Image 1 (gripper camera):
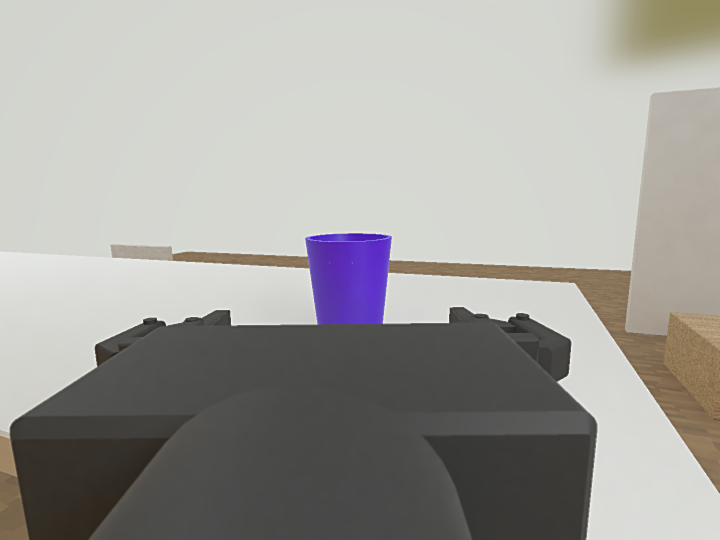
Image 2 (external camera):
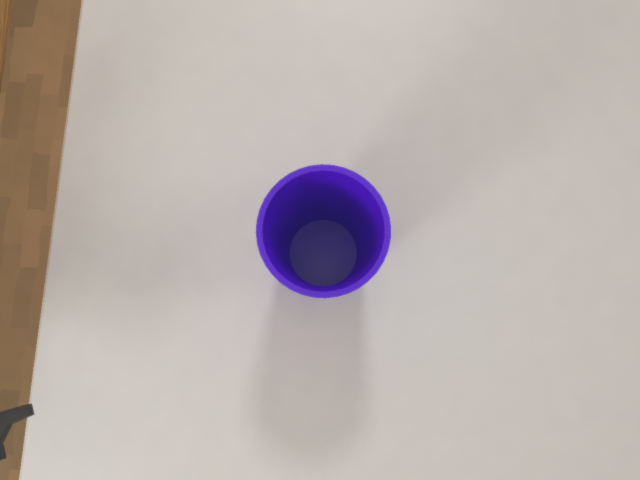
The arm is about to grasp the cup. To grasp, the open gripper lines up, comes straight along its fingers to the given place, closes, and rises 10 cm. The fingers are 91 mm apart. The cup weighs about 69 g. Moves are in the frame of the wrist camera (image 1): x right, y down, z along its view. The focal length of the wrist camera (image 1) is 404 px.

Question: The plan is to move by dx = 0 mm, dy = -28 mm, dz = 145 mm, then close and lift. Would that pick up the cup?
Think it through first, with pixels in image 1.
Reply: Open fingertips: (290, 261) and (407, 260)
Their height above the table: 90 mm
Way in: clear.
The fingers overlap it by 4 mm from their tips.
They meet a corner or a slope.
That's too steep for friction to hold.
Answer: No

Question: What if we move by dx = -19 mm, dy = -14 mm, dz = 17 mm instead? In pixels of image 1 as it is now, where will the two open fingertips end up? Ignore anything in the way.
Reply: (201, 284) and (400, 281)

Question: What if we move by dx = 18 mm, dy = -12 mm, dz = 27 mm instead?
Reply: (286, 288) and (473, 285)
